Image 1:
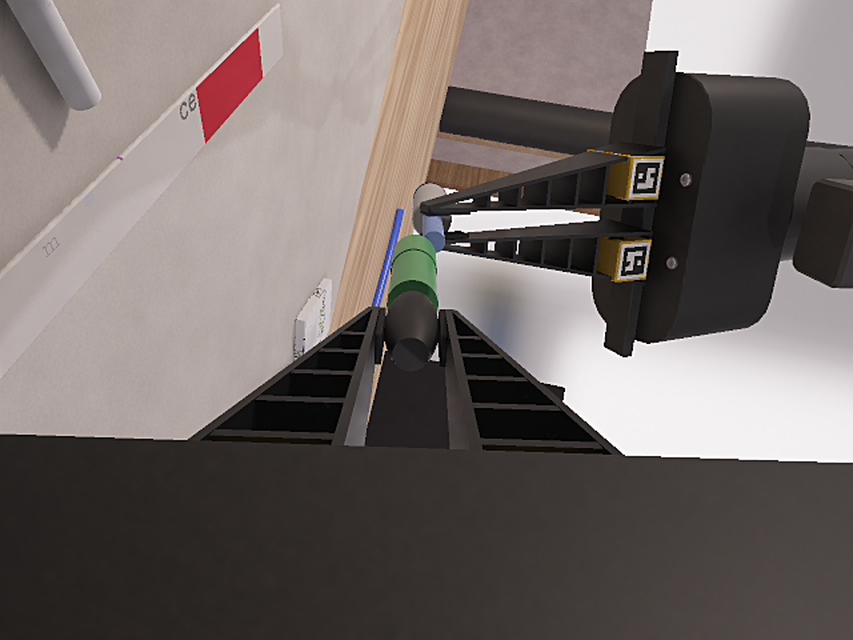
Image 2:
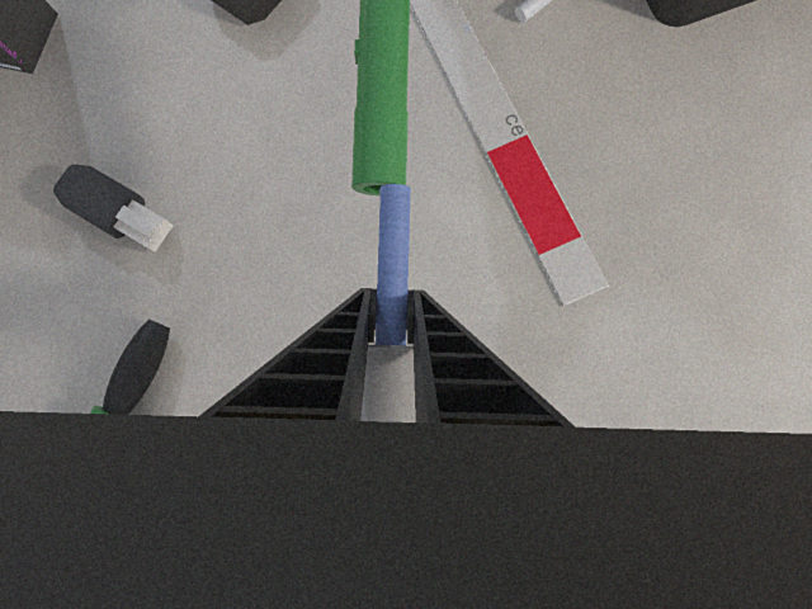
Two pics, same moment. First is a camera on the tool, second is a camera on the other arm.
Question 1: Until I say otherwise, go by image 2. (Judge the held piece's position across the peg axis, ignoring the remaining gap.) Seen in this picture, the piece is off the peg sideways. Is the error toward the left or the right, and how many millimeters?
Toward the left, 4 mm

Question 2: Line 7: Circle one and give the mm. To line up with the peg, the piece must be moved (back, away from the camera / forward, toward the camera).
Forward, toward the camera, 6 mm

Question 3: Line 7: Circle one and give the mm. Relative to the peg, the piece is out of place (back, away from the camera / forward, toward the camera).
Back, away from the camera, 6 mm

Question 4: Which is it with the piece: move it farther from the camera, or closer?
Move it closer to the camera, 6 mm.
